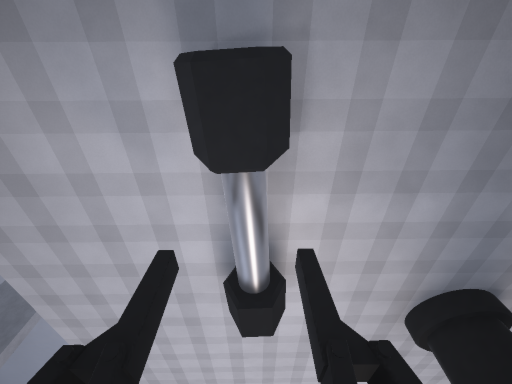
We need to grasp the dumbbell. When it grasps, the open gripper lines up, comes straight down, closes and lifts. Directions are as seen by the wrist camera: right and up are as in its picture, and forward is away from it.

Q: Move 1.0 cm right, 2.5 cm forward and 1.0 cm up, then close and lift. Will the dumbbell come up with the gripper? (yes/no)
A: yes

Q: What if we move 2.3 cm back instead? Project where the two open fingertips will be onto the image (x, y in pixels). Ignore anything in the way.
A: [156, 277] and [306, 275]

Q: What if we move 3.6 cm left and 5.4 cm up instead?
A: [108, 157] and [228, 156]
